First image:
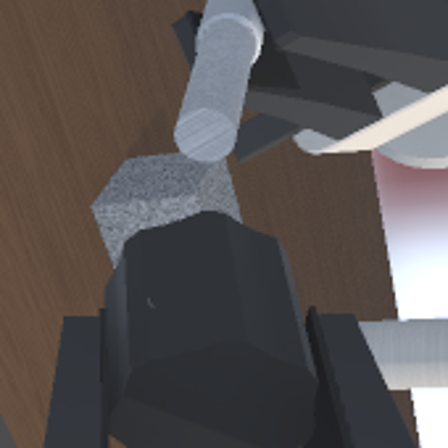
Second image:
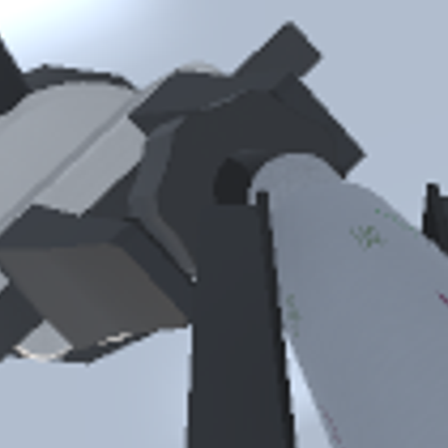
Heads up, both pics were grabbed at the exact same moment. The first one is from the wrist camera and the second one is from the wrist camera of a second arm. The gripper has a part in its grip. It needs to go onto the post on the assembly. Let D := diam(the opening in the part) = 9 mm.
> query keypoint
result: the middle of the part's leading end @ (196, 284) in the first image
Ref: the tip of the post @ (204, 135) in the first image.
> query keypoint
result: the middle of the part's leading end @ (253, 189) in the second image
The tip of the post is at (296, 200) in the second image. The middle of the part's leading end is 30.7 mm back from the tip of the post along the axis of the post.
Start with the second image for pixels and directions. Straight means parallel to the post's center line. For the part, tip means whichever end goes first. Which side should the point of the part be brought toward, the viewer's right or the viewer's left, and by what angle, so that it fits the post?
The viewer's left, 10°
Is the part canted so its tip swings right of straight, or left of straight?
Right
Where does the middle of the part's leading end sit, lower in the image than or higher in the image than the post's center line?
lower
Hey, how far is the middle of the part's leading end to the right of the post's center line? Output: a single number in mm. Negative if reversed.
-1.8
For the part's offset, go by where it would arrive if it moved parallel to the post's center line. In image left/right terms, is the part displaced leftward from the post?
Yes
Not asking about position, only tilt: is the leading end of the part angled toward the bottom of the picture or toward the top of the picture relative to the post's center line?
up
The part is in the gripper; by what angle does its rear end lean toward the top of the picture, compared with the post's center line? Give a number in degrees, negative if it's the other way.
-9
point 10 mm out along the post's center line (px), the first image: (194, 175)
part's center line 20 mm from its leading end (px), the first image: (213, 413)
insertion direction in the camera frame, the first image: [0.23, -0.69, 0.69]
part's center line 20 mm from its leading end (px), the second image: (215, 193)
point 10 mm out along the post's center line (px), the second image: (286, 186)
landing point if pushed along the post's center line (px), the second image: (275, 232)
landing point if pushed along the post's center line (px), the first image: (227, 144)
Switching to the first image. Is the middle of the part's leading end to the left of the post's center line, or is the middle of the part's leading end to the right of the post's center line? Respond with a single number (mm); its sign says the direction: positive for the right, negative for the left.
3.4
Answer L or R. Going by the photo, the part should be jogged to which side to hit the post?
L
